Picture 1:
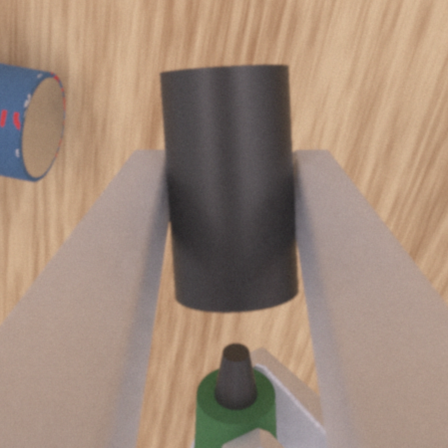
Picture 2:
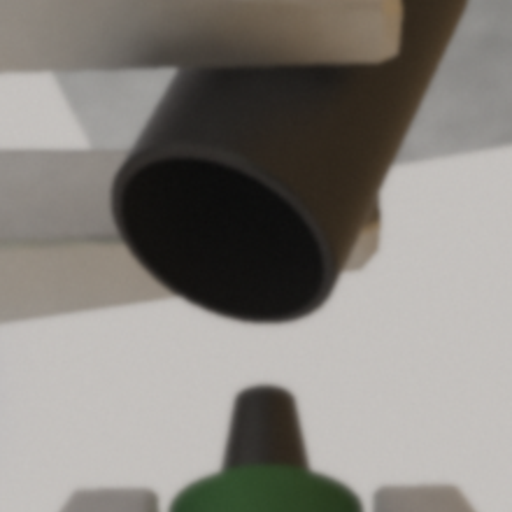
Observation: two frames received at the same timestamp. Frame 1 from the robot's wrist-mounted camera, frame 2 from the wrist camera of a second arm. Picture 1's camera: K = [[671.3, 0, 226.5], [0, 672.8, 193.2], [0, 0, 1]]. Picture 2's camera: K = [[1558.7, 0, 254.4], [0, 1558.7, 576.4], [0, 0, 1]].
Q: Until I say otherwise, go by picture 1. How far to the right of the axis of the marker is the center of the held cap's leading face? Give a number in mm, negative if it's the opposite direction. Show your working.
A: Leading end at [236, 294], marker at [236, 352]
Gap along the axis ≈ 14.8 mm
Pushed straight on, it lands at [236, 366]
Its miss has a component of 0.6 px to the right
Scale that way ≈ 5.93 px/mm
Offset = 0.6 / 5.93 = 0.1 mm
=> 0.1
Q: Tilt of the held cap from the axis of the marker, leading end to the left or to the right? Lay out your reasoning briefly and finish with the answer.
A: Leading end at [236, 294]
30 mm back along its center line: [225, 99]
If it were straight, that would be at [237, 114]
The difference has a component of 12.4 px to the left
At about 7.04 px/mm, that's 12.4 / 7.04 = 1.8 mm
Its tail end leans asin(1.8 / 30) = 3° that way, so its leading end points to the right
=> Right
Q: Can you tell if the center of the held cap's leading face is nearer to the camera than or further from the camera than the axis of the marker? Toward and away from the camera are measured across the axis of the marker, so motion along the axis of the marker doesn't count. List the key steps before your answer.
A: Picture 1: leading end at [236, 294], marker at [236, 352]
Picture 2: leading end at [221, 242], marker at [264, 401]
Let g be the gap along the axis, d the offset away from picture 1's camera, and s the offset to the right in picture 1
s ≈ 0.1 mm
In picture 1 it looks 8.7 mm out along the axis: 0.74 g + 0.67 d = 8.7
In picture 2 it looks -3.3 mm across the axis (right is positive): 1.0 d - 0.01 s = -3.3
Solving: g = 14.7 mm, d = -3.3 mm
=> Nearer
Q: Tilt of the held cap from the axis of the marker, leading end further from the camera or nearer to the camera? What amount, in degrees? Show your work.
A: If it were straight, the held cap would be seen about 52° from end-on
It's seen about 74° from end-on
Its tail end leans 74 - 52 = 22° further from the camera, so its leading end points nearer to the camera
=> Nearer, 22 degrees
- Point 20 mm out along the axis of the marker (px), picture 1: [236, 254]
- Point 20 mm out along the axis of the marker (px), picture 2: [262, 190]
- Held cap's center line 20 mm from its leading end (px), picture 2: [309, 73]
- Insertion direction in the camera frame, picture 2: [0.01, 0.89, -0.45]
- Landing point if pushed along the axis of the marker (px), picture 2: [220, 401]
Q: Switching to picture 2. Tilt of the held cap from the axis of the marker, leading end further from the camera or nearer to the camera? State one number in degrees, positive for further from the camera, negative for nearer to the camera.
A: -3
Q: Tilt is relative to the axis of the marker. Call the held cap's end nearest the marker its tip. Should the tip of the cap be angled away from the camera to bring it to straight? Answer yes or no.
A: yes
